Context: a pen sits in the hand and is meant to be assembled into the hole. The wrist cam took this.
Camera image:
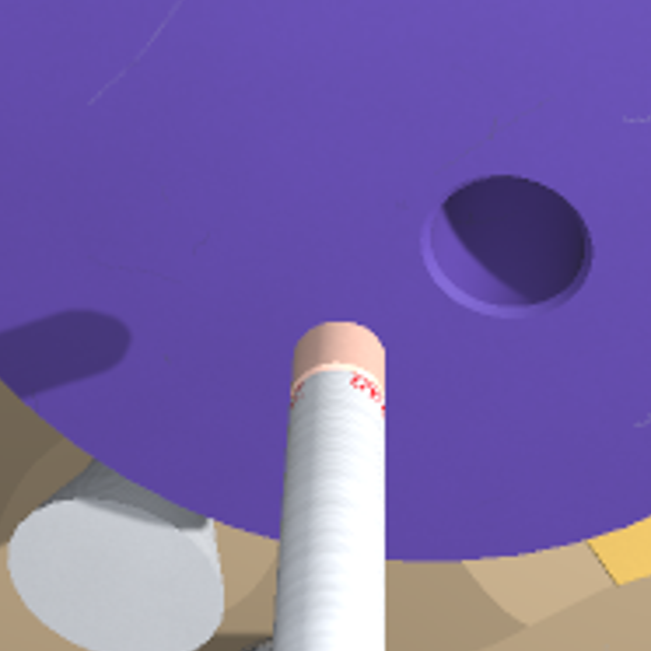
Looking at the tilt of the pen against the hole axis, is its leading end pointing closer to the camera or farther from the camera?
farther
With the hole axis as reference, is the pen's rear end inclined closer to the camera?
yes
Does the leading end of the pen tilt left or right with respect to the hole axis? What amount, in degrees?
left, 9°
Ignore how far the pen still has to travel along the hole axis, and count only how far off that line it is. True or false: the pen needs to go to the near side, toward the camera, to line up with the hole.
True
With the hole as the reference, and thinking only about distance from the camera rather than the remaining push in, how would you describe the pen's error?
Further from the camera than the target
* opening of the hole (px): (506, 248)
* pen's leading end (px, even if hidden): (339, 353)
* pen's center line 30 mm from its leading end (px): (331, 569)
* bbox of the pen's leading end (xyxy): [304, 324, 374, 382]
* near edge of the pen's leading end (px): (345, 325)
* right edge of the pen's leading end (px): (373, 359)
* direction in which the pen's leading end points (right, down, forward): [-0.08, -0.62, 0.78]
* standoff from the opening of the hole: 16.6 mm
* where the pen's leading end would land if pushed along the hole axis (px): (371, 252)
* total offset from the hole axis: 13.5 mm
